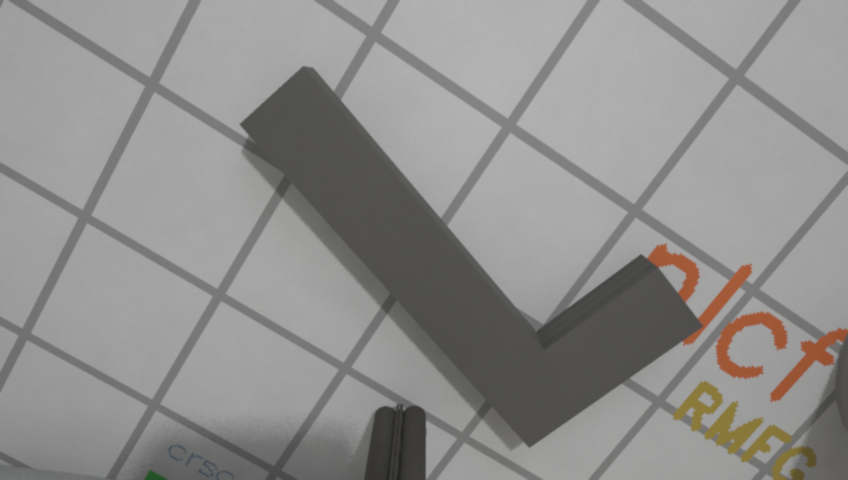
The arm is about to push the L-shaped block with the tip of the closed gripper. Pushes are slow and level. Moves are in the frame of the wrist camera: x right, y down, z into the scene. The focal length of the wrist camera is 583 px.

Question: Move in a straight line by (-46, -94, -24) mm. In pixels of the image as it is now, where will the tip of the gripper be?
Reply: (190, 36)

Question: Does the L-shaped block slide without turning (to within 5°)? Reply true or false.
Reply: true

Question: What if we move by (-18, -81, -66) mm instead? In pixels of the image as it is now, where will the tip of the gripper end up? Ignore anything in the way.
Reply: (267, 24)

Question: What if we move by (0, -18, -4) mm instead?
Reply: (398, 354)
